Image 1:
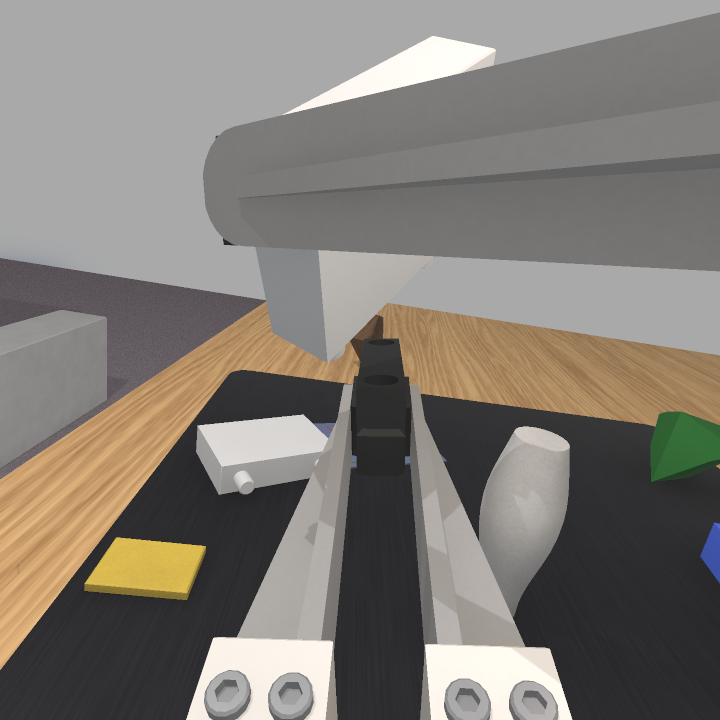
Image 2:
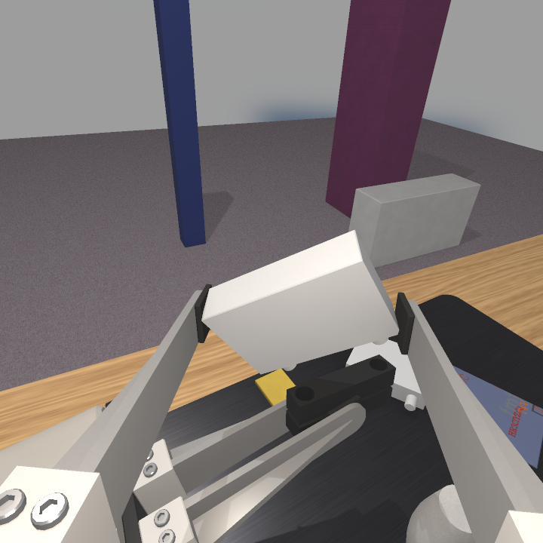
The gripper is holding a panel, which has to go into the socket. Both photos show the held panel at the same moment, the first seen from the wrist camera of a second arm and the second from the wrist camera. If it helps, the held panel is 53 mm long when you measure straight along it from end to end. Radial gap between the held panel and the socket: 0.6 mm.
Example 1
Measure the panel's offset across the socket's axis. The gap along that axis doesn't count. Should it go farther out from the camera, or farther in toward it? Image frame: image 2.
Farther out from the camera, 3 mm.
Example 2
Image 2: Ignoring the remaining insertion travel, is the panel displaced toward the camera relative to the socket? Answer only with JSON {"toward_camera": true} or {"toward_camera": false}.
{"toward_camera": true}
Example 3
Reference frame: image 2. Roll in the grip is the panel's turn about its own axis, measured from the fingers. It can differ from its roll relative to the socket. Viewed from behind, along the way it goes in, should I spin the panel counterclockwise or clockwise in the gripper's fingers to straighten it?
clockwise
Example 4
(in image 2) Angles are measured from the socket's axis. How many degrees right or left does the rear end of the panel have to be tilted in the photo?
24° right.
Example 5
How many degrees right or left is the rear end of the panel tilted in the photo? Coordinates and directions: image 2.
24° left.
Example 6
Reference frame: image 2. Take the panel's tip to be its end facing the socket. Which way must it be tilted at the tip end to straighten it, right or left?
left
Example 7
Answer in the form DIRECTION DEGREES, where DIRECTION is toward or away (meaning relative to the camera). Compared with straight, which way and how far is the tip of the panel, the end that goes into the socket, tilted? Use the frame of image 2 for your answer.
away 25
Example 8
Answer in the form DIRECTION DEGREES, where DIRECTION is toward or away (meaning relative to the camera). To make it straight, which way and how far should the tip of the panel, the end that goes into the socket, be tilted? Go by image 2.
toward 25
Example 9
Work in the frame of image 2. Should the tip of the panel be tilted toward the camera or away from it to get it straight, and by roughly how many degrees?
Toward the camera, 25°
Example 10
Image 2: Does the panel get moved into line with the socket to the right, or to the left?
right
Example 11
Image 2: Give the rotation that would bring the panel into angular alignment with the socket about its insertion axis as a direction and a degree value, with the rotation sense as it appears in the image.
anticlockwise 33 deg
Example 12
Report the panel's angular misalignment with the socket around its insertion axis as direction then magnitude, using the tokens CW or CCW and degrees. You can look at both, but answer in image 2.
CW 33
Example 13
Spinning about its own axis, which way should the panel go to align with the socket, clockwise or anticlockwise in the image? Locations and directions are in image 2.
It should go anticlockwise.
